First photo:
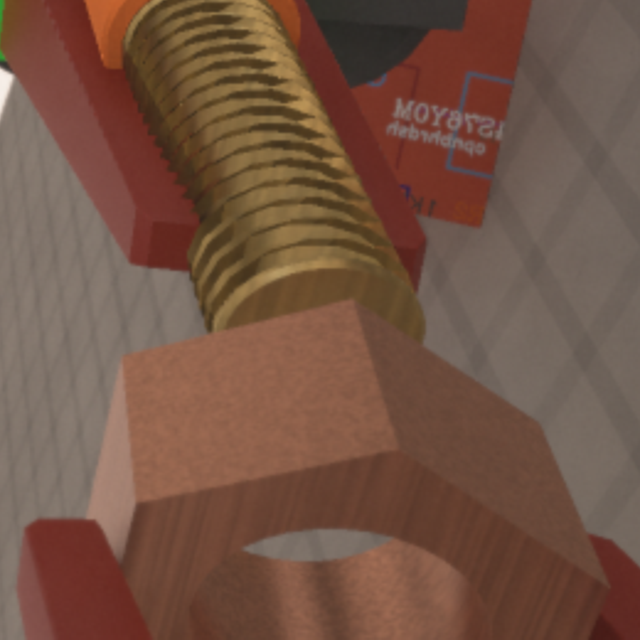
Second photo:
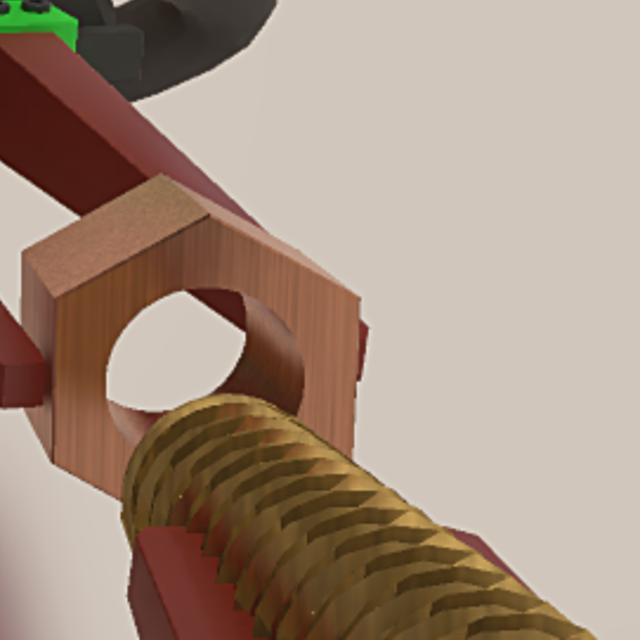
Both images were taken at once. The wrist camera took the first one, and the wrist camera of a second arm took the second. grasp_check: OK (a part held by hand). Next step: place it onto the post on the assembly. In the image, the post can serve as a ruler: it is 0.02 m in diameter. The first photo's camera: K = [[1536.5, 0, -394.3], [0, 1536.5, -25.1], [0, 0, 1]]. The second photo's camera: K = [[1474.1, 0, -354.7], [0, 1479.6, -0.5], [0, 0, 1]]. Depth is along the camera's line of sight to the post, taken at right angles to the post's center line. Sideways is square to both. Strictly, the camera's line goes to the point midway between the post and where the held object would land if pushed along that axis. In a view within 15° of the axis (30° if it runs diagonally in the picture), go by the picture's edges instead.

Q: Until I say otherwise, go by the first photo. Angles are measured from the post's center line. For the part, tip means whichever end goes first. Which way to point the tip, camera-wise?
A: Toward the camera.
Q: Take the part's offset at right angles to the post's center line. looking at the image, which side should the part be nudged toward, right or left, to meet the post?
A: right
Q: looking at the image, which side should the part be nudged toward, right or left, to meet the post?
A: right
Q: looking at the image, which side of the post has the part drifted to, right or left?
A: left
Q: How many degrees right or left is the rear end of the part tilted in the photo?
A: 4° left.
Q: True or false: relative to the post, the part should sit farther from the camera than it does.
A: True
